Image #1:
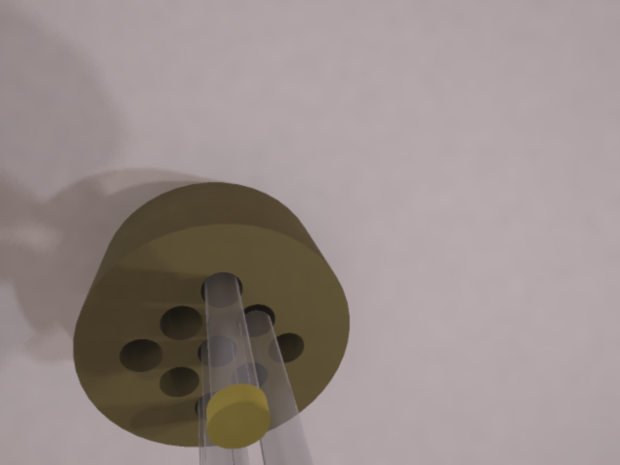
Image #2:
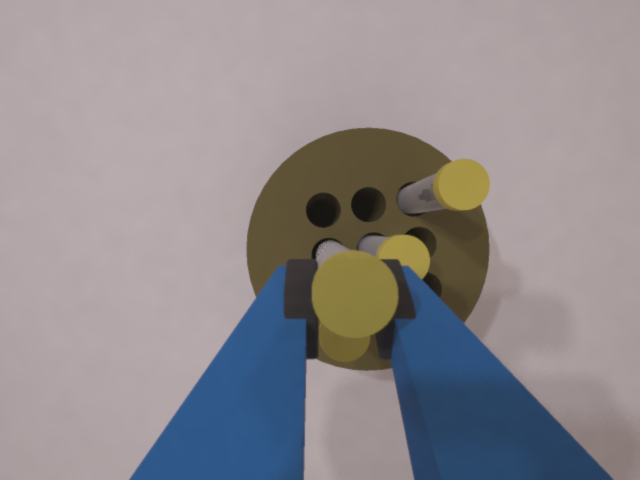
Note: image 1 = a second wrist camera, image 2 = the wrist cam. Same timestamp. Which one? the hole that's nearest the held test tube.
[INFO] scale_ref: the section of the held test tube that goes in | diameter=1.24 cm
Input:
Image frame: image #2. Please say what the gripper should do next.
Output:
It's lined up and straight, so push it straight in.
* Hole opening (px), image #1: (256, 320)
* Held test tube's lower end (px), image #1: (254, 322)
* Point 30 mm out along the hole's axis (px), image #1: (269, 374)
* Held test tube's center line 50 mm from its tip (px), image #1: (279, 426)
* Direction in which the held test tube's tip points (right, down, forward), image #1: [-0.25, -0.38, 0.89]
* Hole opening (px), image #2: (328, 255)
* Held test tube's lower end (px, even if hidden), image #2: (330, 254)
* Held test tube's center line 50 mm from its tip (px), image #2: (336, 264)
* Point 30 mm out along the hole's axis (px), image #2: (331, 260)
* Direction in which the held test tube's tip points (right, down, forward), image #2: [0.00, -0.02, 1.00]
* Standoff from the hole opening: 0 mm
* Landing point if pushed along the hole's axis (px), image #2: (330, 254)
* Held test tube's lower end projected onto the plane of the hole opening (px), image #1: (254, 322)
